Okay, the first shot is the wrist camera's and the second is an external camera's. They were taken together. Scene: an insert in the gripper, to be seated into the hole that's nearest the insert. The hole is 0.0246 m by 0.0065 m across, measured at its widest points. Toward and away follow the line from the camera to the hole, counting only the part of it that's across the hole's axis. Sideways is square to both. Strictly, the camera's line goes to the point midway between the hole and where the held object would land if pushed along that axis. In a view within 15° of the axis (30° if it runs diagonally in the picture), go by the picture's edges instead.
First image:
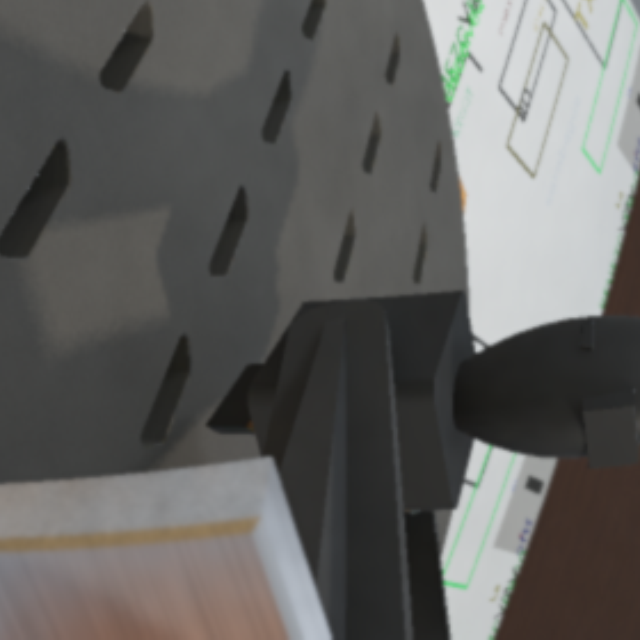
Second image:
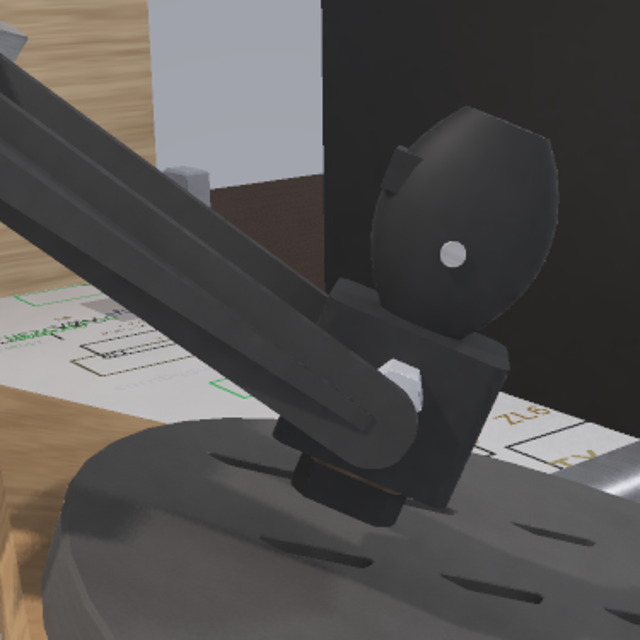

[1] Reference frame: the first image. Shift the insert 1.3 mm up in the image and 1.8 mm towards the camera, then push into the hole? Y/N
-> No. Tilt the insert's tail end 5° towards the camera, pivoting on its leading end. Turn it 23° counterclockwise, as seen from its tail end. Then make that move, and slide it straight in.
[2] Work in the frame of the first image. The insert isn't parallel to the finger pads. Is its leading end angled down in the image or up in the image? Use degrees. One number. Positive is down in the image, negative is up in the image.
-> -3
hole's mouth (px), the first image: (170, 394)
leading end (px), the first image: (229, 402)
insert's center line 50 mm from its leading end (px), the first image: (527, 389)
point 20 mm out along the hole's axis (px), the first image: (275, 394)
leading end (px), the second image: (340, 508)
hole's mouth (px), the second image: (319, 552)
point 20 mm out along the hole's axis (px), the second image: (352, 458)
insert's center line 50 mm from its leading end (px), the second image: (444, 269)
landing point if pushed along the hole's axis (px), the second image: (322, 557)
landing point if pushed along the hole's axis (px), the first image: (176, 401)
